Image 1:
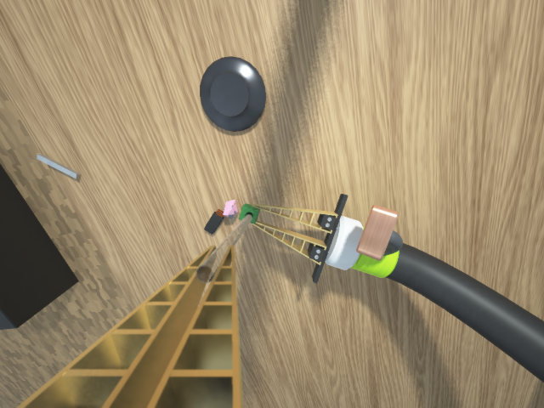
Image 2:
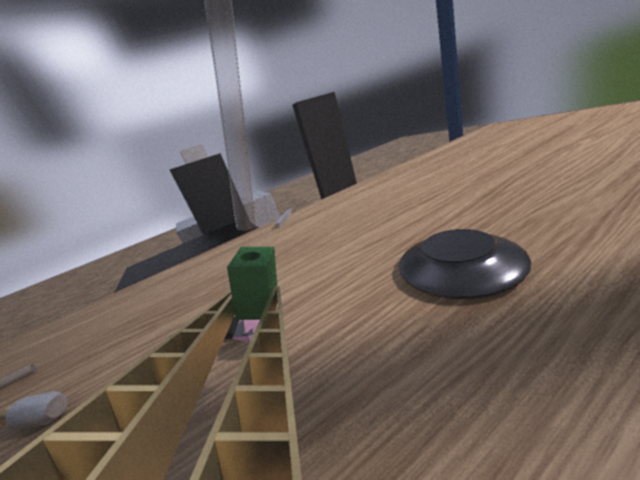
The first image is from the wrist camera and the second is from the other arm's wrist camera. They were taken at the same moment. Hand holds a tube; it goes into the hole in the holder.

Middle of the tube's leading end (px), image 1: [248, 218]
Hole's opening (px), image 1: [249, 215]
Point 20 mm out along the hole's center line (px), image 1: [247, 218]
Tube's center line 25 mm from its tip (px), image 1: [245, 221]
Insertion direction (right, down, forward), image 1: [0.01, -0.11, 0.99]
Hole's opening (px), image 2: [250, 256]
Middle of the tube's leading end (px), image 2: [246, 226]
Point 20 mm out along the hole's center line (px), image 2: [245, 218]
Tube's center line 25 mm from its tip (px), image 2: [239, 172]
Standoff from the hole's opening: 16.1 mm
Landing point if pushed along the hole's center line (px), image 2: [250, 257]
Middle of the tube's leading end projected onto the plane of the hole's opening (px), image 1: [250, 215]
